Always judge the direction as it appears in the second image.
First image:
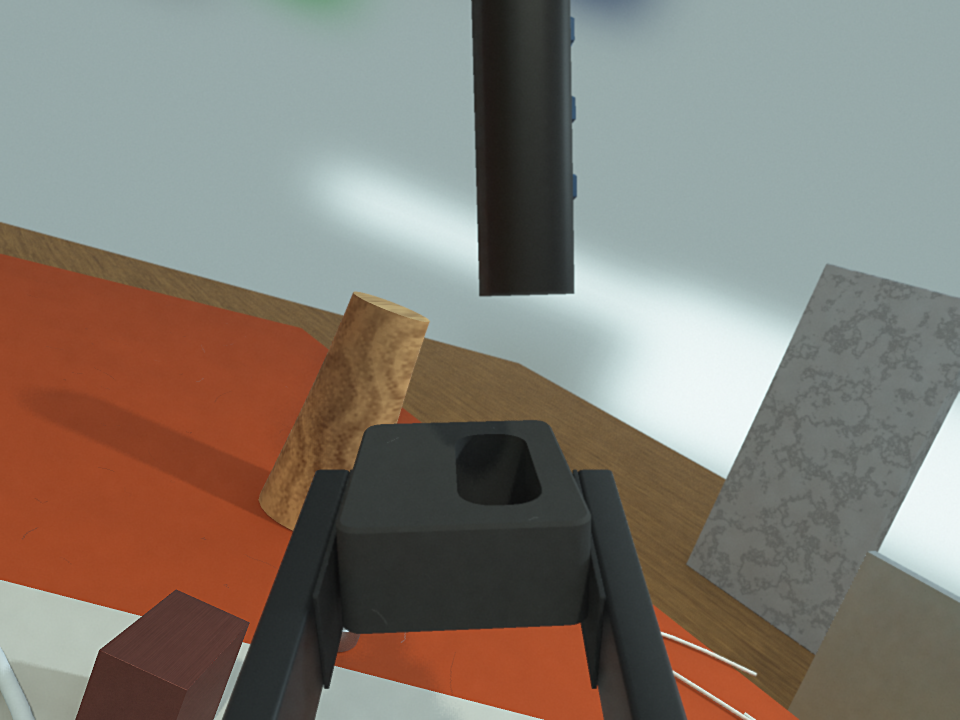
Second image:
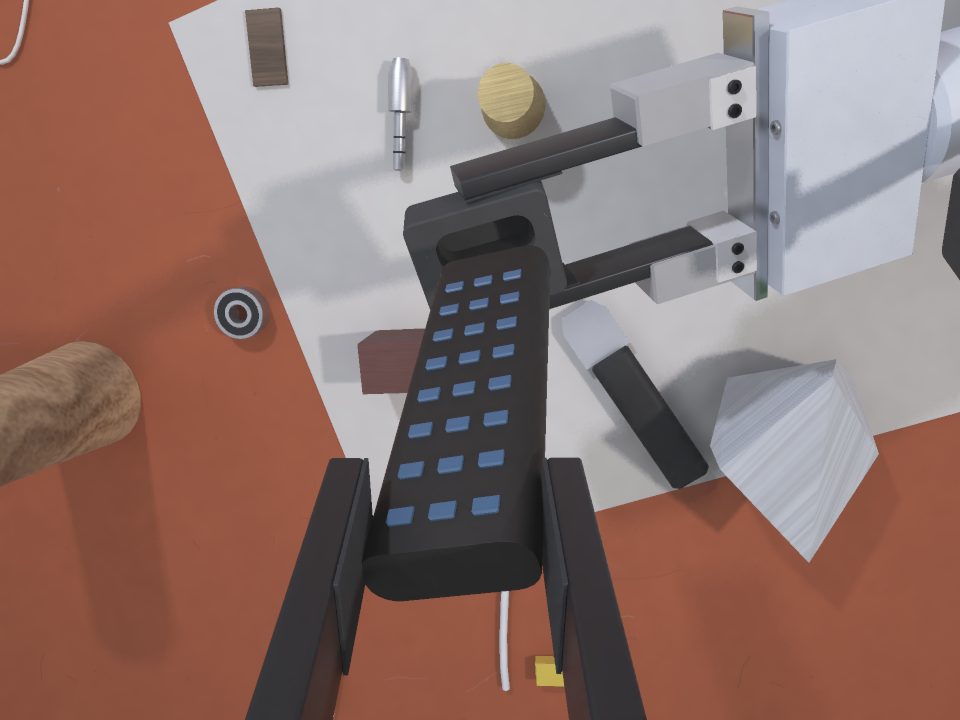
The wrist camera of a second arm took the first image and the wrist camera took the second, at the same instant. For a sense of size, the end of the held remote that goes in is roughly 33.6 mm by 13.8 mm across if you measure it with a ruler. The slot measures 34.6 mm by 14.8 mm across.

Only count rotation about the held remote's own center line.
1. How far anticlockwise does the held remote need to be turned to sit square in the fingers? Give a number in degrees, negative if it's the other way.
-16.6

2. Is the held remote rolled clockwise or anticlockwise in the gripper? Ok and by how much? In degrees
anticlockwise, 16.6 degrees
